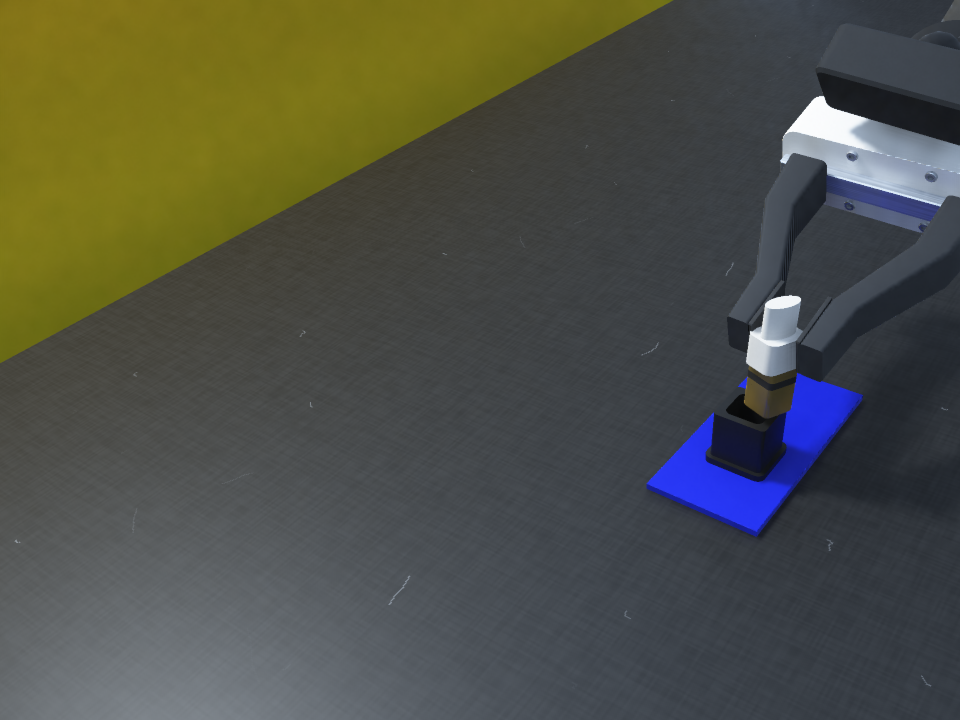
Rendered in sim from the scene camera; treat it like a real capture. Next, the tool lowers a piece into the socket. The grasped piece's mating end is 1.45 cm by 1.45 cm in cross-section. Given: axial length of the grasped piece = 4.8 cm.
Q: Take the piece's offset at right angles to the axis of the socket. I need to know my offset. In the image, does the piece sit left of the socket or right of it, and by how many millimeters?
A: Right of it, 6.3 mm
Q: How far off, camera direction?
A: 1.7 mm too close to the camera.
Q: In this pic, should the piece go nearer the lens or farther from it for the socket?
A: Farther
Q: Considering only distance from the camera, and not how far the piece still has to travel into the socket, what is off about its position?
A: It is too close to the camera
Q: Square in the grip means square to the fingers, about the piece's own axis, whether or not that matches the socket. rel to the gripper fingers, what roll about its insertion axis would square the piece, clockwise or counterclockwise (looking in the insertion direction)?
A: counterclockwise
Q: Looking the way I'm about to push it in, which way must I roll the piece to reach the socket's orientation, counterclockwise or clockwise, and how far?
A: Counterclockwise, 23°.
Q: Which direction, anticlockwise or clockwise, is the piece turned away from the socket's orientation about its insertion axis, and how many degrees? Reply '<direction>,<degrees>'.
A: clockwise,23
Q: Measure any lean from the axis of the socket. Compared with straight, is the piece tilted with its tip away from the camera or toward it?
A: It's tilted with its tip toward the camera.
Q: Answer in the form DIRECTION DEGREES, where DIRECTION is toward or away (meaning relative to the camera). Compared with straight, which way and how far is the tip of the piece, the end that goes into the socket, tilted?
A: toward 4
